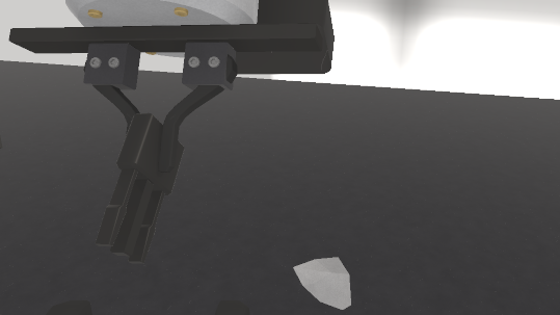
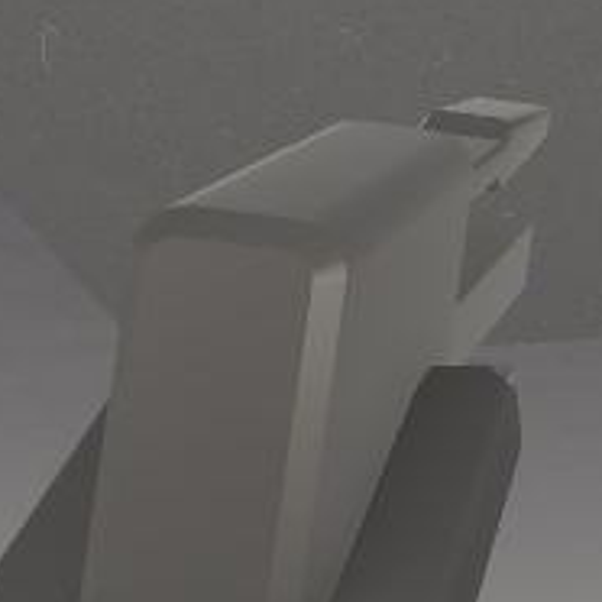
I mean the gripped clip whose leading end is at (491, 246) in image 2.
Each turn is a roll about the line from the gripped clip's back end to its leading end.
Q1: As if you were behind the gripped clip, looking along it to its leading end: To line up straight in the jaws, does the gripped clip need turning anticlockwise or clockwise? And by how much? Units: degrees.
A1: 7.5° anticlockwise
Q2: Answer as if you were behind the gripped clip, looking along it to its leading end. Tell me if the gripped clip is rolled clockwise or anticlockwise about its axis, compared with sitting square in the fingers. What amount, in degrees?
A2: 7.5° clockwise
